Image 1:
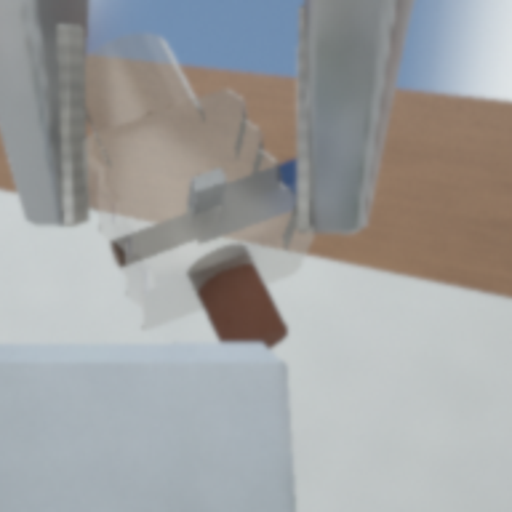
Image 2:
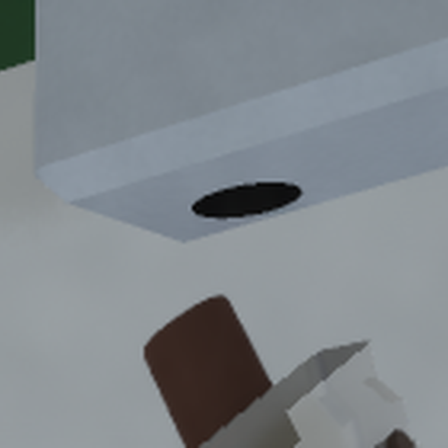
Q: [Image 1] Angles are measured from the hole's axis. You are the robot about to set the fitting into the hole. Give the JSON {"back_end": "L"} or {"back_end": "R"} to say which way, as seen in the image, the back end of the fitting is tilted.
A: {"back_end": "L"}

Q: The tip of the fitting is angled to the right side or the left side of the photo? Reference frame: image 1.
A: It is angled to the right side.

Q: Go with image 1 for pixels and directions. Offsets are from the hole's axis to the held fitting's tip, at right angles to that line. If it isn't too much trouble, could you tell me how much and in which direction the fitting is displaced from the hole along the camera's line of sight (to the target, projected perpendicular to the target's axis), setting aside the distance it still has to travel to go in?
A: 15.3 mm away from the camera

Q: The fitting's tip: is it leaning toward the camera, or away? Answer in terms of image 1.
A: toward

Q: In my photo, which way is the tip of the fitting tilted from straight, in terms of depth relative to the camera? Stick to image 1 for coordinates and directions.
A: Toward the camera

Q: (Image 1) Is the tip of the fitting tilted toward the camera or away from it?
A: toward

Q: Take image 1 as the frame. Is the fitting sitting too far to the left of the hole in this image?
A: No

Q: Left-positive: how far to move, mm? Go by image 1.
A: 11.3 mm
